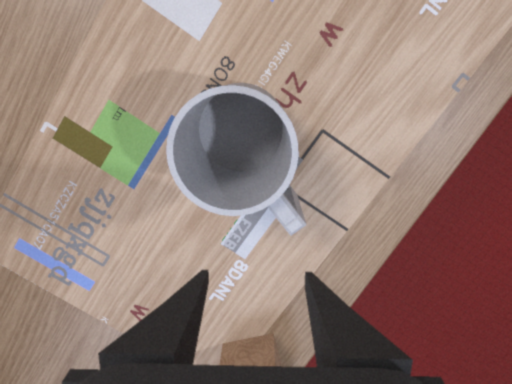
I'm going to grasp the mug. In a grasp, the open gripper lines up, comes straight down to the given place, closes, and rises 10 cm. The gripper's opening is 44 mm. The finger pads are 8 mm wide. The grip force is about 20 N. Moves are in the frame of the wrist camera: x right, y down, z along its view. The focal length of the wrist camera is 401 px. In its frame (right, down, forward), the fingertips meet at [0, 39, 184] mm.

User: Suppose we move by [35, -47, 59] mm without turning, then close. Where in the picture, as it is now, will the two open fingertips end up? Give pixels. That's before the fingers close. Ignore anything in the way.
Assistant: [277, 177] and [350, 179]

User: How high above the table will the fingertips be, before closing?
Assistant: 82 mm

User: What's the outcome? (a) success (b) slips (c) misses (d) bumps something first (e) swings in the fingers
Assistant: d
